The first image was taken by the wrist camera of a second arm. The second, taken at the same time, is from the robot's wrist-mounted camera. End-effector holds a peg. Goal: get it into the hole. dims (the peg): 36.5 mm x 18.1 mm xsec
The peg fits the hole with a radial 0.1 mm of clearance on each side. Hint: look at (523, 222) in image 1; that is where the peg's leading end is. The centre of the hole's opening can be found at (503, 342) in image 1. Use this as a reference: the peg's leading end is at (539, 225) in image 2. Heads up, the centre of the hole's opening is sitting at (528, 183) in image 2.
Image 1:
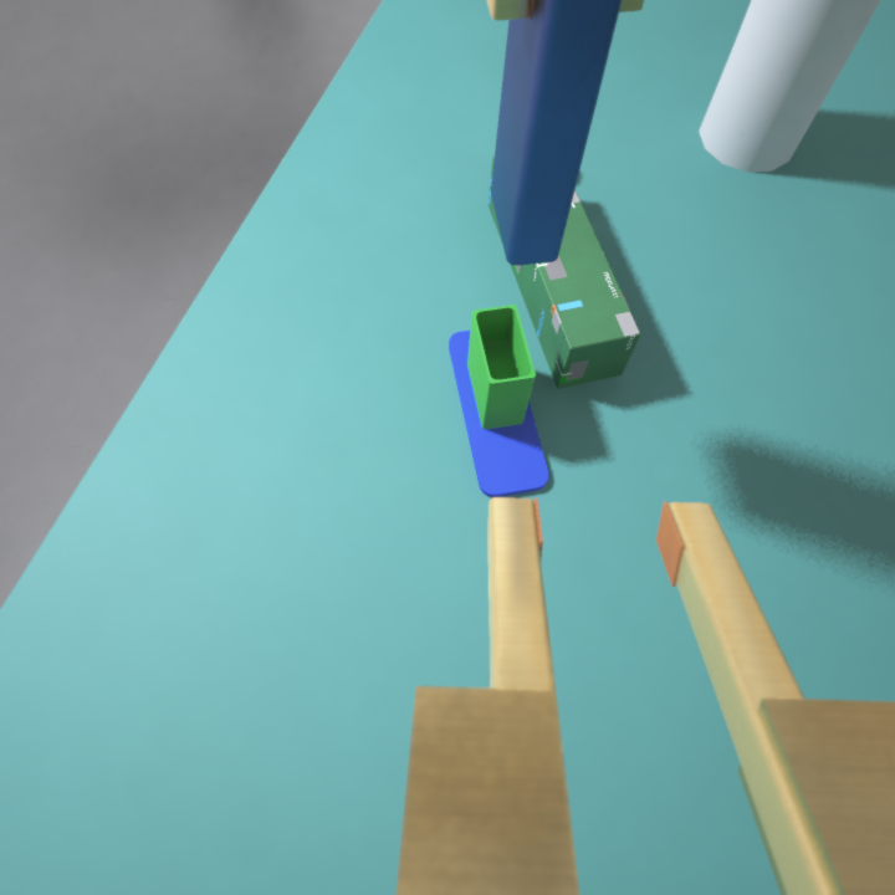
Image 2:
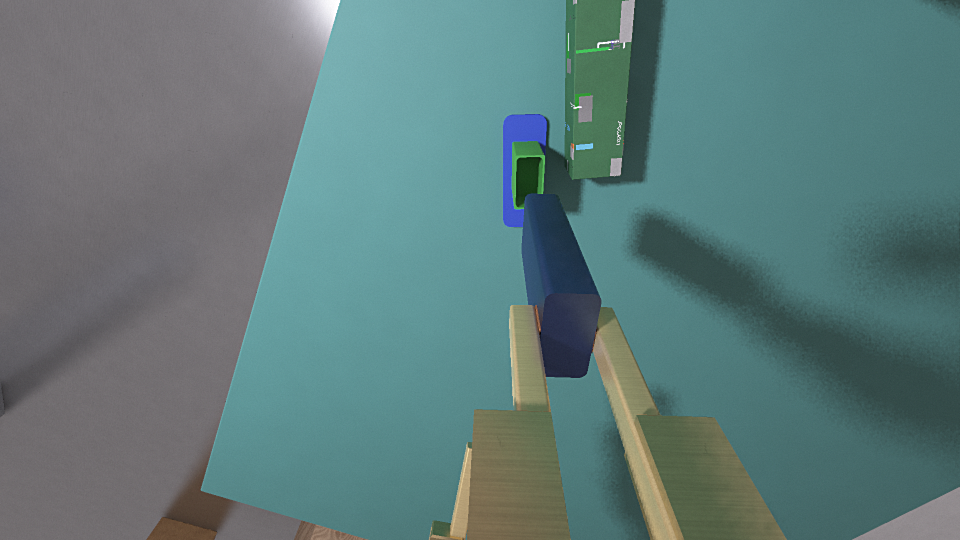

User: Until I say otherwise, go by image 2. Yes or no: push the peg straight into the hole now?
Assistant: No. Twist the peg 2° counterclockwise, as seen from its tail end. Then push it straight in.
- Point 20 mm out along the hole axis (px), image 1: (507, 316)
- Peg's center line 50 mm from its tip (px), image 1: (545, 98)
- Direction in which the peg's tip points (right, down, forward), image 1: [-0.03, 0.44, 0.90]
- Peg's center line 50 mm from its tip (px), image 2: (551, 272)
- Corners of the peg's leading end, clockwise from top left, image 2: (525, 193), (560, 194), (552, 255), (520, 255)
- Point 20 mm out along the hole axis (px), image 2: (531, 192)
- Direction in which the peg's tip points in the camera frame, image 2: [0.03, -0.50, 0.86]
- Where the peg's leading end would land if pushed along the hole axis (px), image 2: (529, 183)
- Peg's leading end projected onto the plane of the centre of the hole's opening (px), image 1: (503, 342)
